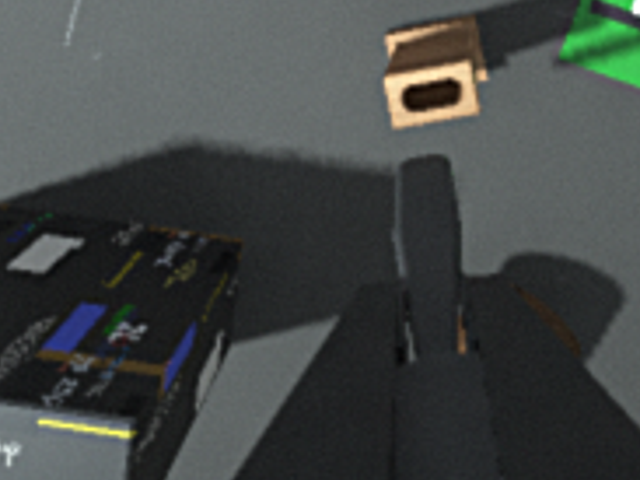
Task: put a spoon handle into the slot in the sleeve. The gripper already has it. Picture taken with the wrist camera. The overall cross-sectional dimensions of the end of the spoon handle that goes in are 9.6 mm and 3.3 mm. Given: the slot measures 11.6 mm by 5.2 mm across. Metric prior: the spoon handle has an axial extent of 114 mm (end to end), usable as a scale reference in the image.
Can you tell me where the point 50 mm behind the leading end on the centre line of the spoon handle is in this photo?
(431, 272)
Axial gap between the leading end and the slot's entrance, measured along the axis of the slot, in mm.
Can't tell exactly when looking along the axis: roughly 0 to 10 mm. A look from the side would help.
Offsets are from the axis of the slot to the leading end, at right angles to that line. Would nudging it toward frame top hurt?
No
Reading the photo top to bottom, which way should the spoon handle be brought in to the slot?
Toward the top
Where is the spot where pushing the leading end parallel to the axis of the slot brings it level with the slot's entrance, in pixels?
(422, 160)
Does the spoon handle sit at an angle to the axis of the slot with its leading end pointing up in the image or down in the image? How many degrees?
Down, 1 degree
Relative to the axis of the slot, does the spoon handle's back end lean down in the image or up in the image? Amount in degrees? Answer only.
Up, 1 degree
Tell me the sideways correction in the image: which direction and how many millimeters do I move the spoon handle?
Right, 2 mm
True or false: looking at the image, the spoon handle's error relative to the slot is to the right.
False
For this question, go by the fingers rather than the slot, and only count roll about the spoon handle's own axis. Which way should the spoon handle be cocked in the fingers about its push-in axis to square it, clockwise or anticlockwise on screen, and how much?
clockwise, 6°
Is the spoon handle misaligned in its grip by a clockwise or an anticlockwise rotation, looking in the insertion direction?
Anticlockwise
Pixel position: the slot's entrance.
(432, 95)
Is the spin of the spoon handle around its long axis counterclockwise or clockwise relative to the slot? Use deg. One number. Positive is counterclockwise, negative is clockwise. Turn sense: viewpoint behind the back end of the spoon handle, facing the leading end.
-1
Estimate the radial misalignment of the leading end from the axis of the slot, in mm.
12 mm
